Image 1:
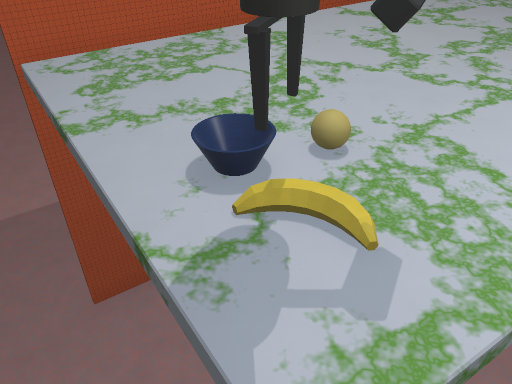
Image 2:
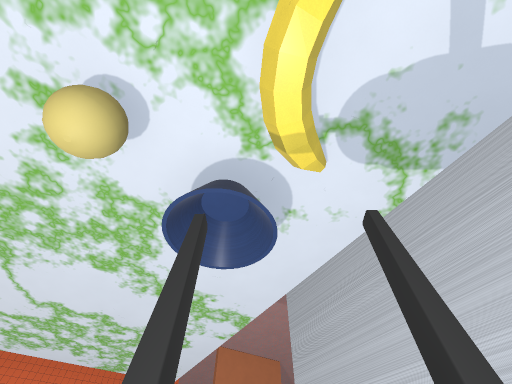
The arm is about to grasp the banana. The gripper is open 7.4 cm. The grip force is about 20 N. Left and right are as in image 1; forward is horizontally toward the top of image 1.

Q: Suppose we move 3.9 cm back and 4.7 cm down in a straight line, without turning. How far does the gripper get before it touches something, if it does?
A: All the way
